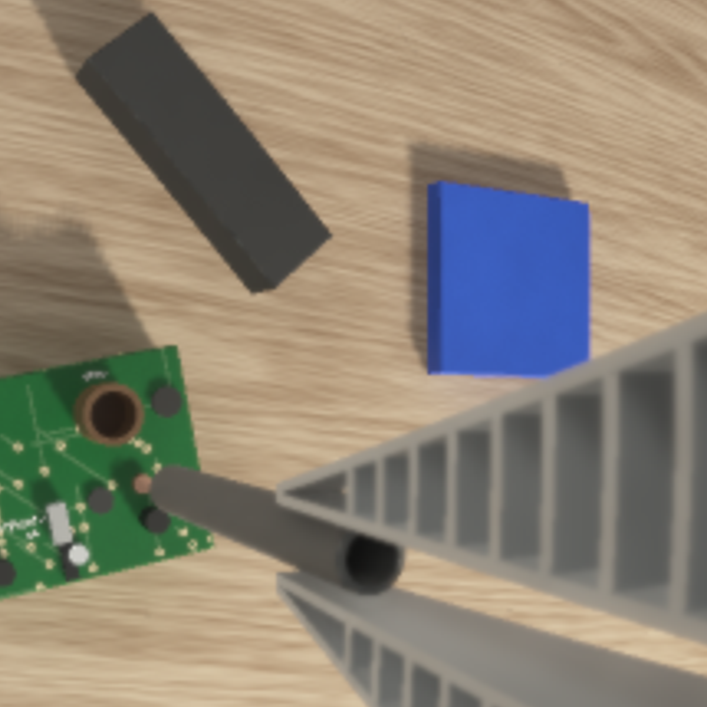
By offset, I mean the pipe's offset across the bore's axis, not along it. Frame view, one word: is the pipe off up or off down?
down
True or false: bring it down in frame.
False
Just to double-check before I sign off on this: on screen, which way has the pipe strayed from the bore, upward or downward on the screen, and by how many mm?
Downward, 14.8 mm
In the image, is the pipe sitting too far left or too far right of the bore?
Right
